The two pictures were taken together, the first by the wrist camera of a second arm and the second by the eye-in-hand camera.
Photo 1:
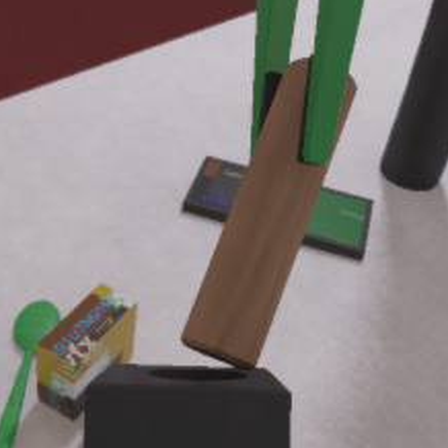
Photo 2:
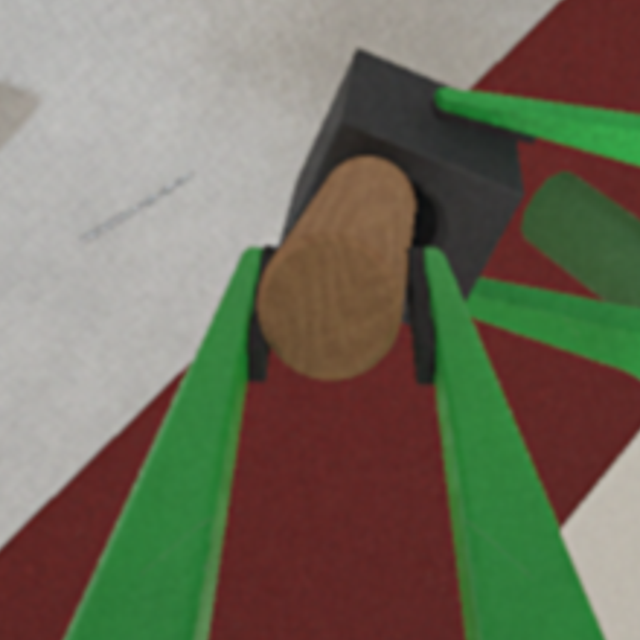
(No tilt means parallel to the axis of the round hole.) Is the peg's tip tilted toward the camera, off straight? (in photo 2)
No.

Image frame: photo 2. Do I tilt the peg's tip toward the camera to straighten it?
Yes.

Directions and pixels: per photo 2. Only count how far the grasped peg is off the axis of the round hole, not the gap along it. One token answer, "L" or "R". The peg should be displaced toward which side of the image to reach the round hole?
R

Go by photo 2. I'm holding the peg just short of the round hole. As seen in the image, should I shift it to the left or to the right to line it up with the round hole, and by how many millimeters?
To the right, 4 mm

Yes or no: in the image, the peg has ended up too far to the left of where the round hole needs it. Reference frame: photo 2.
Yes

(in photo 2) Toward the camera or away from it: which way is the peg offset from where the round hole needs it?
Toward

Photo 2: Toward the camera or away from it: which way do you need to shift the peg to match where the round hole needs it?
Away
